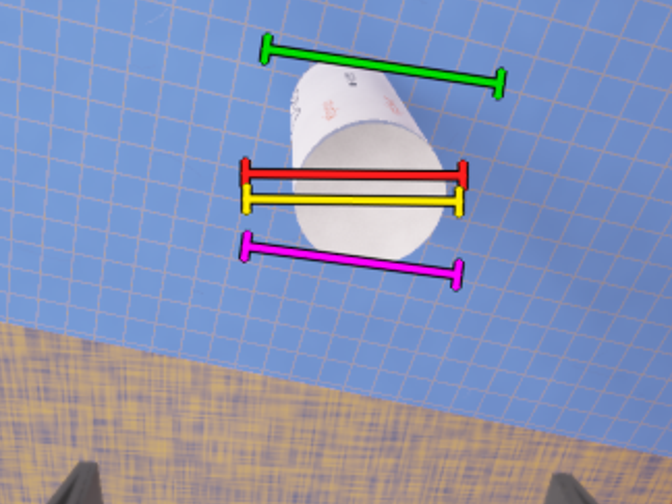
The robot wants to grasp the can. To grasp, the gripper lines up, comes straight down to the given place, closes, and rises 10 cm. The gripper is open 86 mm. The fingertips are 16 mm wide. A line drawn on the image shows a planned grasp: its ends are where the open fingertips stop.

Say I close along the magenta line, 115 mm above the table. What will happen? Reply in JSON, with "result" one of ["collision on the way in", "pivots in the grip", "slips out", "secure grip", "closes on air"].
{"result": "slips out"}
